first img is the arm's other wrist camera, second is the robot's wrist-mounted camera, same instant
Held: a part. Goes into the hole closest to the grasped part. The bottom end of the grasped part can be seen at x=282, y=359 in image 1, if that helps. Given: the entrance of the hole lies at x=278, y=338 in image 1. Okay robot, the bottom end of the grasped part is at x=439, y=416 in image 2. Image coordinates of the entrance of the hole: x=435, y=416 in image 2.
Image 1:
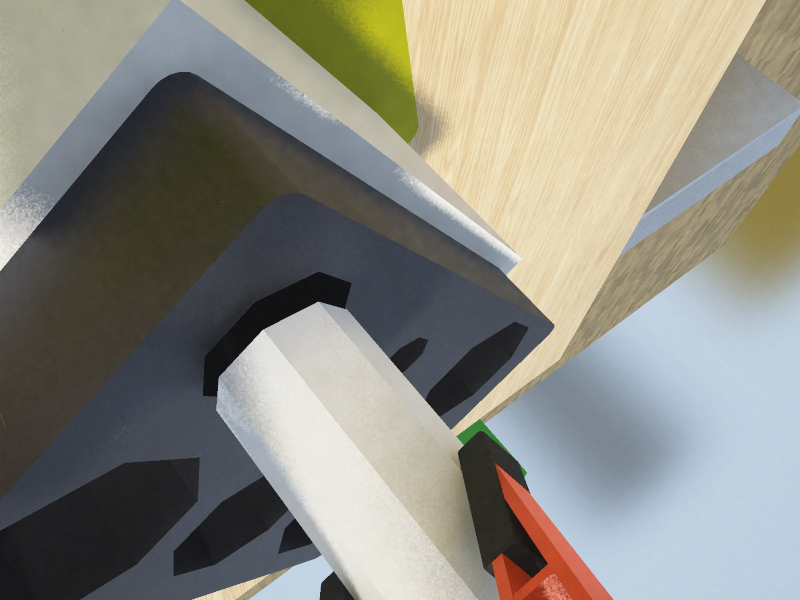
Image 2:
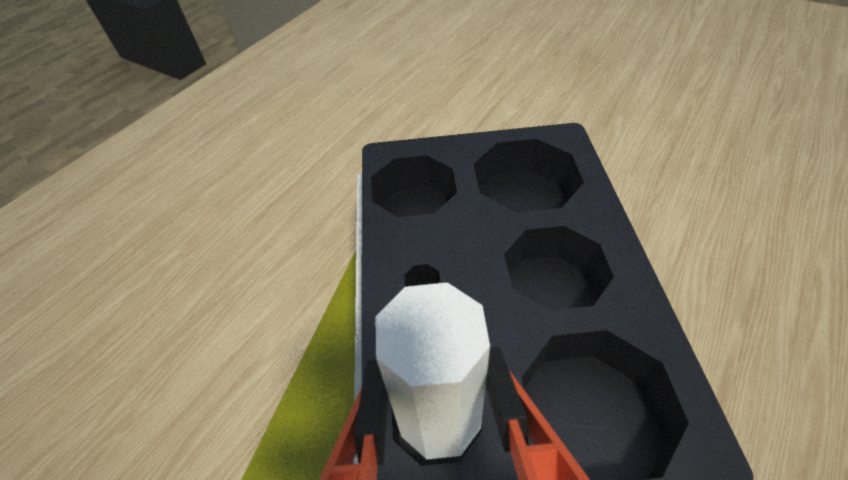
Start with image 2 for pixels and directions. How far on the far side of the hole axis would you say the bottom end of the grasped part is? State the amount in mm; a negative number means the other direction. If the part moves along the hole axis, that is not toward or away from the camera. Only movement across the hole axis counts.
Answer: -1.4
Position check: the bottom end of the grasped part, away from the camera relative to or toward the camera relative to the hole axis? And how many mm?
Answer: 1.4 mm toward
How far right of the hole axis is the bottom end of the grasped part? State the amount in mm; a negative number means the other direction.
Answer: 1.6
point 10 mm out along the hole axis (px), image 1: x=306, y=372
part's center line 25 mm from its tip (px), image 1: x=355, y=450
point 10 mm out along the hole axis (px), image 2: x=434, y=408
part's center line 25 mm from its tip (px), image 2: x=437, y=392
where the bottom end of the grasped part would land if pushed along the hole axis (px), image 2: x=439, y=419
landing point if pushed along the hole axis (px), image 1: x=270, y=343
